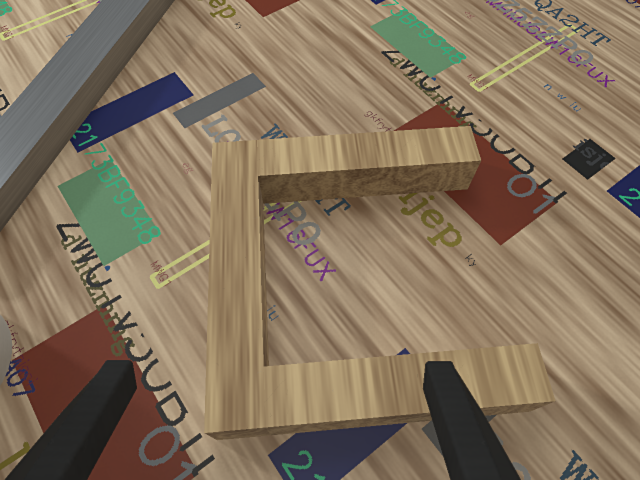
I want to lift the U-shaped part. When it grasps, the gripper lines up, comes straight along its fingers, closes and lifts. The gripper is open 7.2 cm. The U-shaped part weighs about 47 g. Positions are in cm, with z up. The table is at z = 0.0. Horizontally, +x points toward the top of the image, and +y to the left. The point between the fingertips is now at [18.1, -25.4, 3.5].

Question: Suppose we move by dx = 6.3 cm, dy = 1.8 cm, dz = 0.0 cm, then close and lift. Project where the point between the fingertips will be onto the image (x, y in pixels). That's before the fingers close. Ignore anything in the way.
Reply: [231, 171]

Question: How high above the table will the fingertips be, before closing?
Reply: 3.5 cm

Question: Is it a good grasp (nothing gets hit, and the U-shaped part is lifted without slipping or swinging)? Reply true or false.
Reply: false
